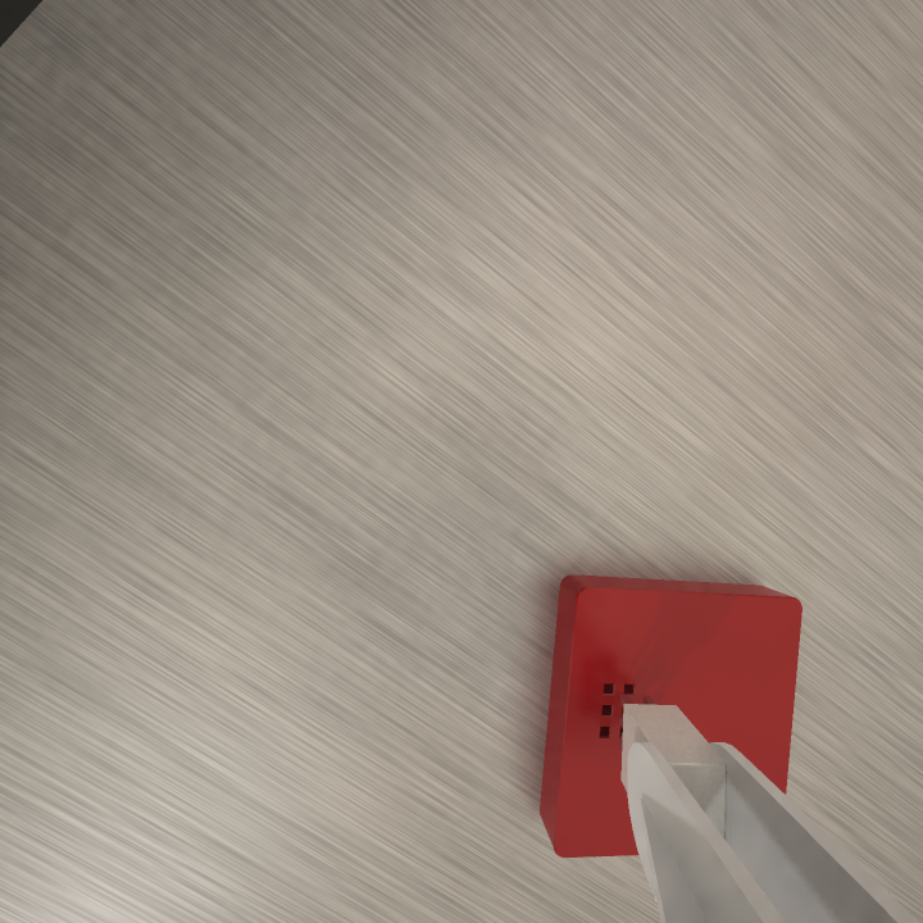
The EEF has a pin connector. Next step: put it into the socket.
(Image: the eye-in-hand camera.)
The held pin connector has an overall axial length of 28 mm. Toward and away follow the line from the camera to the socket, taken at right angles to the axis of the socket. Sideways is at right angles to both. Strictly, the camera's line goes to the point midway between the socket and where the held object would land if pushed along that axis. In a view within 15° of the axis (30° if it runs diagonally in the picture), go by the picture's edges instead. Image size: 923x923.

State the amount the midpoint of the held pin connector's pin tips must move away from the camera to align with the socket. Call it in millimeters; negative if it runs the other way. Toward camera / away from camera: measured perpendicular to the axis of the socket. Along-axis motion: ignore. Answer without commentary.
-2
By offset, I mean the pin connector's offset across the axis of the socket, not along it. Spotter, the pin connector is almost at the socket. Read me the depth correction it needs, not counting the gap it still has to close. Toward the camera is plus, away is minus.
+2 mm
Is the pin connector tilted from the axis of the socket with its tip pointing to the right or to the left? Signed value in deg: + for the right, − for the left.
6
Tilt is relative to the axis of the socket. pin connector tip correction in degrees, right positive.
-6
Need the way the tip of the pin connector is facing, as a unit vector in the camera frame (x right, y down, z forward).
[0.00, 0.00, 1.00]
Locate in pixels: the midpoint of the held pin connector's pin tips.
(634, 720)
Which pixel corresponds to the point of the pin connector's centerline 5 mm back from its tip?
(642, 733)
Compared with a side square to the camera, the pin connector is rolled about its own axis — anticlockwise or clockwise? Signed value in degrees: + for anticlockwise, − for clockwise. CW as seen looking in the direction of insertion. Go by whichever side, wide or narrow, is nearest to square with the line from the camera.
-35
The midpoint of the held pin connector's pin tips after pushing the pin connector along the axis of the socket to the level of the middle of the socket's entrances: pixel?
(626, 711)
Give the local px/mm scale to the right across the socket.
4.3
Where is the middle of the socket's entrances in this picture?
(617, 711)
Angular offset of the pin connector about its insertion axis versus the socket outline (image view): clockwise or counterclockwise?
counterclockwise
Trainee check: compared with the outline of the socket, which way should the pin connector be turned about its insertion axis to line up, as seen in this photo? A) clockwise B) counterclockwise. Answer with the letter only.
A
